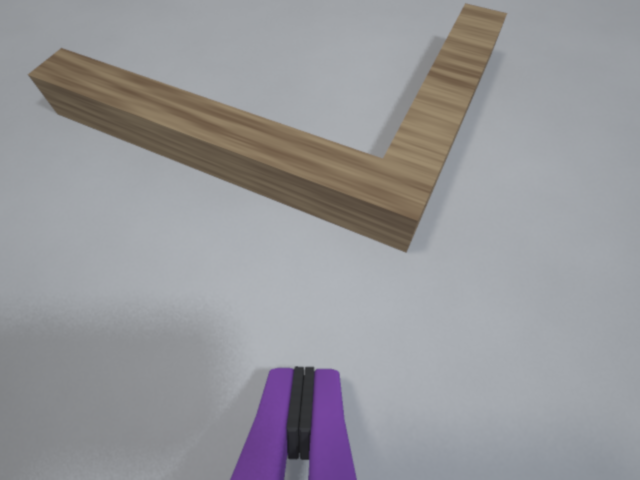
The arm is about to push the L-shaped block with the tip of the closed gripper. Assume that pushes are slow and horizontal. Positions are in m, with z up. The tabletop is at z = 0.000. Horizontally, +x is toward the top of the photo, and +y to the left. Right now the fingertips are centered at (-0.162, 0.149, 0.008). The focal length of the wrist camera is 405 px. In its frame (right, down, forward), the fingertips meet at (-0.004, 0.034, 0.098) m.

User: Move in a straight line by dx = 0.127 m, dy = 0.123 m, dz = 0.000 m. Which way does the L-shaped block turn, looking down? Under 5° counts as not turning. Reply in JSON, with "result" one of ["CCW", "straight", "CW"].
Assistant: {"result": "straight"}

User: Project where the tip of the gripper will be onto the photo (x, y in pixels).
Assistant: (6, 55)
